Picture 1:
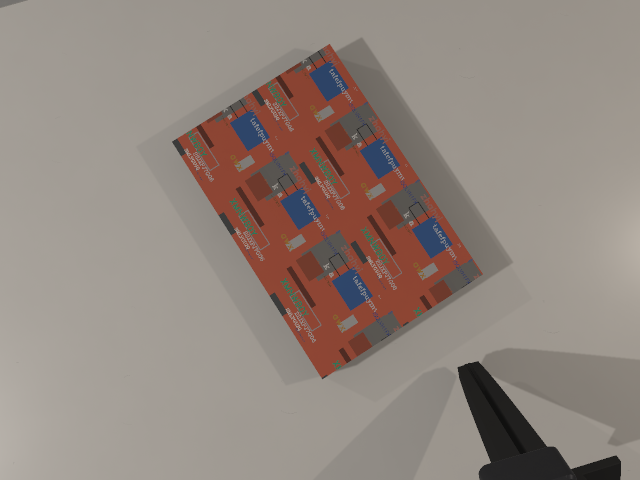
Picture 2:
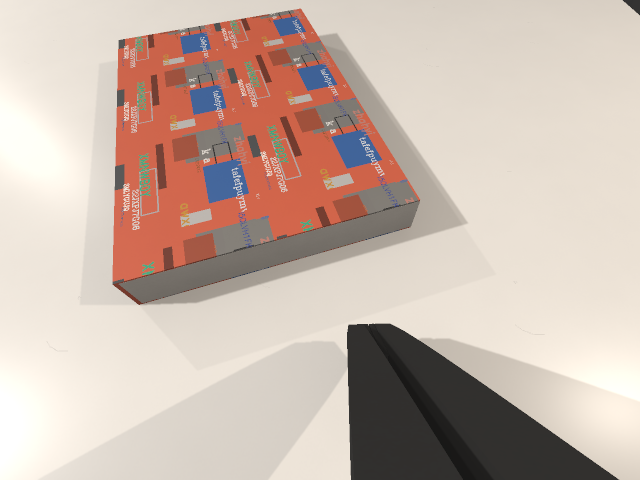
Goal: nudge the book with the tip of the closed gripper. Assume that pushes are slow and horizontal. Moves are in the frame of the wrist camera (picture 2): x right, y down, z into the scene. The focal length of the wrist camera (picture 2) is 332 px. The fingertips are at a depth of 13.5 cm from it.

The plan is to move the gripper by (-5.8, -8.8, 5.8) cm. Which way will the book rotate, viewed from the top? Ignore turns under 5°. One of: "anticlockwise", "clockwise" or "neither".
neither
